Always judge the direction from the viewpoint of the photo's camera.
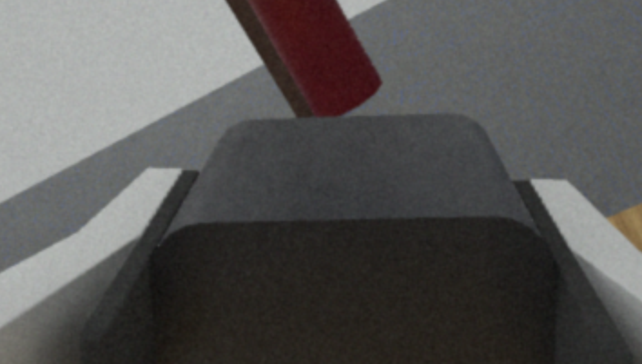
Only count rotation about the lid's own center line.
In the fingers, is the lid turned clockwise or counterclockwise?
Counterclockwise

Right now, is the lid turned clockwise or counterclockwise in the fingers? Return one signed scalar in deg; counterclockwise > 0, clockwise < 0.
3
